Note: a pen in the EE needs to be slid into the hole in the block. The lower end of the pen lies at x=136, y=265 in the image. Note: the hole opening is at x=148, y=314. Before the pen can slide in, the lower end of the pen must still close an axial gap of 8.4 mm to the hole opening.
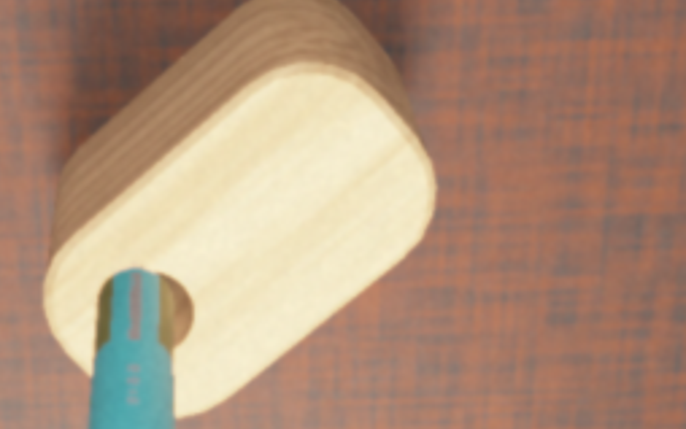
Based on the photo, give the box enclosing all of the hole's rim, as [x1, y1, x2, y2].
[101, 270, 194, 356]

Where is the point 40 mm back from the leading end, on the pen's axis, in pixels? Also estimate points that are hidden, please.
x=131, y=423

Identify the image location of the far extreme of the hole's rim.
x=147, y=356

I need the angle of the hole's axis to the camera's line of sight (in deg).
23 degrees

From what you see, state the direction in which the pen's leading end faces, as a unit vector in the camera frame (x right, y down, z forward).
[0.01, -0.49, 0.87]

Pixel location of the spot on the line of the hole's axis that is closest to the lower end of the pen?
x=148, y=343

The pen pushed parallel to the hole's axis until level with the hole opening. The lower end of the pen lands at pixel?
x=136, y=237

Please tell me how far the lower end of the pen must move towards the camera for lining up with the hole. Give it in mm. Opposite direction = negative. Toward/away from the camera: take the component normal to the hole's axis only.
-9.2

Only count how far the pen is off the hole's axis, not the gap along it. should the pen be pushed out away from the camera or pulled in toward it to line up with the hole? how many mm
pushed out away from the camera, 9.2 mm
